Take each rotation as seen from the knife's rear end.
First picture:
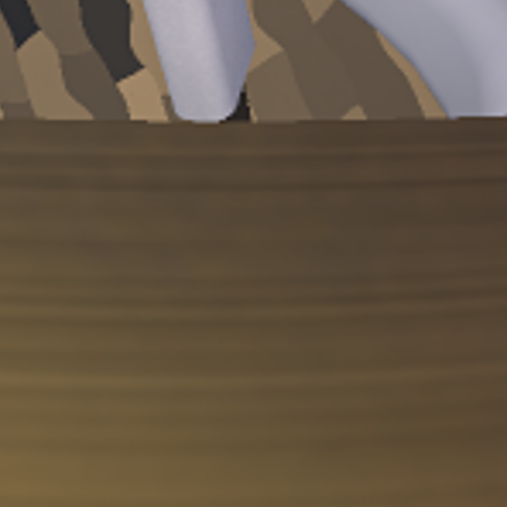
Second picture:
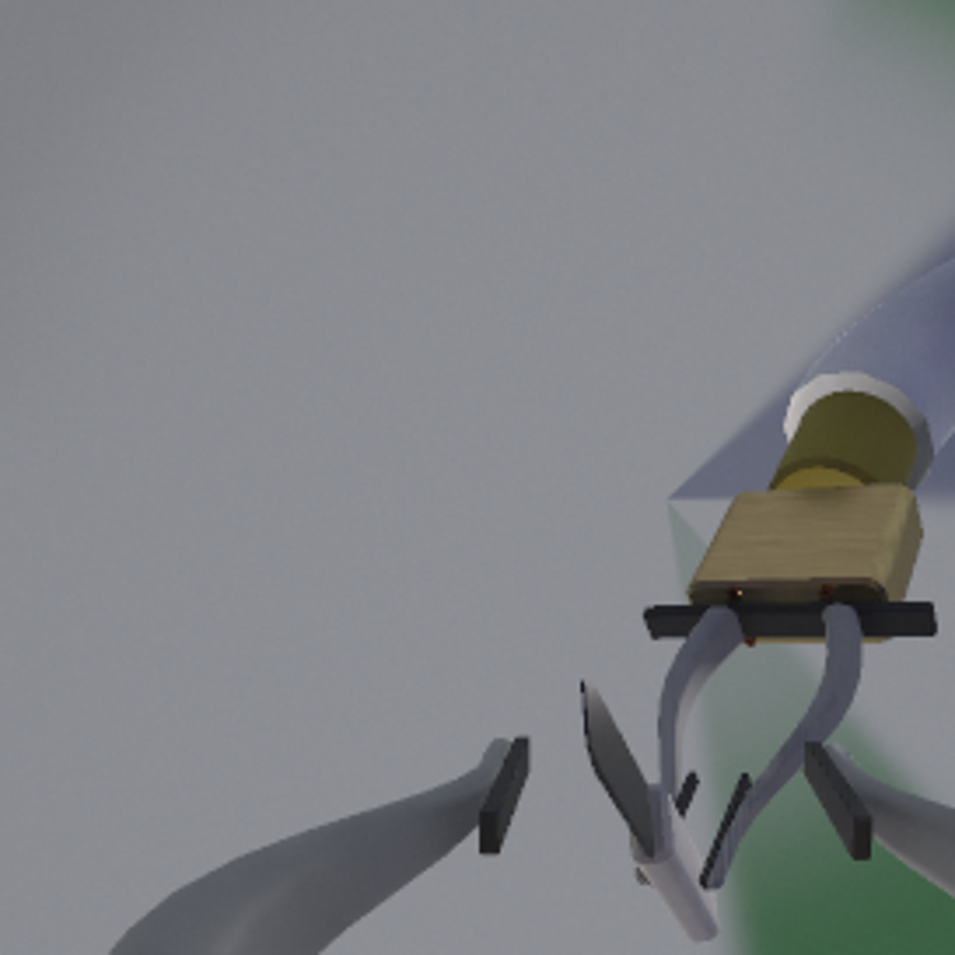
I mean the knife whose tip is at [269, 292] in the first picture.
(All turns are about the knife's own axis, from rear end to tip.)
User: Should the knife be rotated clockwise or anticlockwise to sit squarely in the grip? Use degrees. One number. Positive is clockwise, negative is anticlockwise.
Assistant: -17
